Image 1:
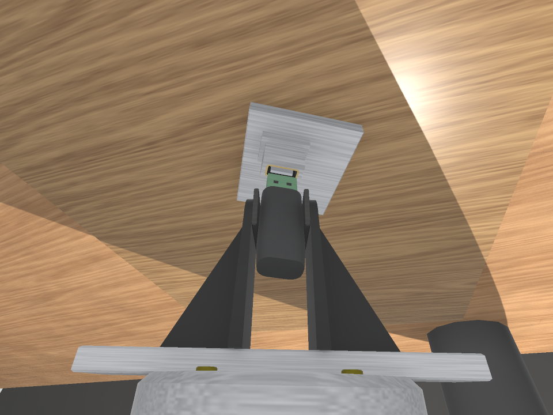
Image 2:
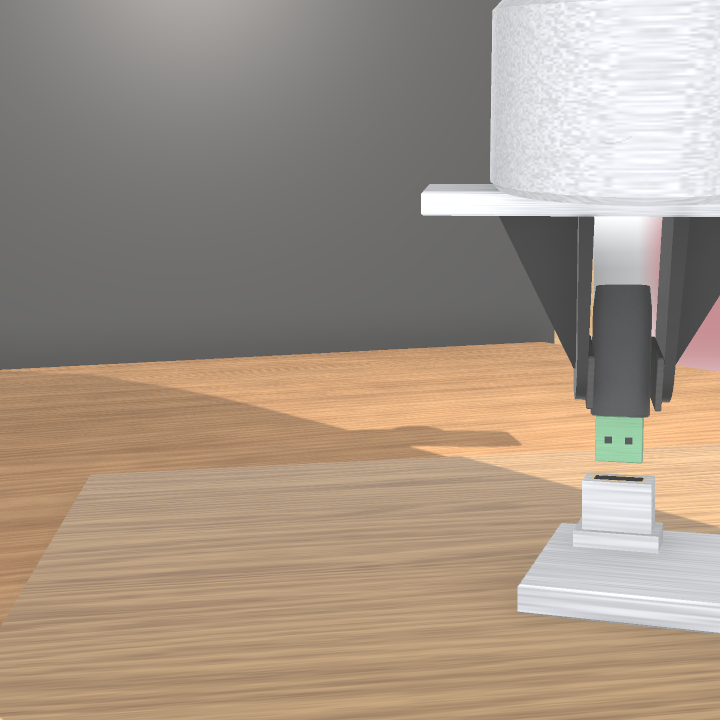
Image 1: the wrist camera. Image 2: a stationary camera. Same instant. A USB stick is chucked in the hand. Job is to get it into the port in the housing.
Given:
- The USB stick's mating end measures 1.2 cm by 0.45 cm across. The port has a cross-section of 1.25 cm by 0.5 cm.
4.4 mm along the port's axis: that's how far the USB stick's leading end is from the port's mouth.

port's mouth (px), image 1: (281, 172)
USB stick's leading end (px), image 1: (281, 179)
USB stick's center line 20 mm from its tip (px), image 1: (281, 210)
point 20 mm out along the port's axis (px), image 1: (279, 207)
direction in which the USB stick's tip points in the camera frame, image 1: [0.02, -0.64, 0.77]
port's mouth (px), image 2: (618, 478)
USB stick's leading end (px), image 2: (618, 461)
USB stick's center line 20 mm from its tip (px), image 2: (620, 386)
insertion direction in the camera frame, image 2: [0.02, 0.99, 0.10]
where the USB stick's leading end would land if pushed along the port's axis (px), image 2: (618, 478)
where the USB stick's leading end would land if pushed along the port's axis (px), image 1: (281, 172)
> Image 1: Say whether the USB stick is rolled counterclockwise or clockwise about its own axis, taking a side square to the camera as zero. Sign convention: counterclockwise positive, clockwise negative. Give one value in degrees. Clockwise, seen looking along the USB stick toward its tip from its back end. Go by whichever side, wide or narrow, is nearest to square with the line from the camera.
-10.7
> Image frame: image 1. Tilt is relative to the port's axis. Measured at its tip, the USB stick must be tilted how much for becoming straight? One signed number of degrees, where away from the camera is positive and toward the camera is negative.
-8.7°
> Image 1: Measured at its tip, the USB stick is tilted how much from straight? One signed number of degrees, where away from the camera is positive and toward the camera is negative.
+8.7°
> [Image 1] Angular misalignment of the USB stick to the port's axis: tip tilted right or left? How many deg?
1.5° left
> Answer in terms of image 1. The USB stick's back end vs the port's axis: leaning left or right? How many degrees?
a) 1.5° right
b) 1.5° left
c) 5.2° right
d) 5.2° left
a
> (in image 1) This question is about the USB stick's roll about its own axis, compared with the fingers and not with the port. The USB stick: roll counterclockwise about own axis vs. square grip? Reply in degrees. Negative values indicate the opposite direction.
-10.7
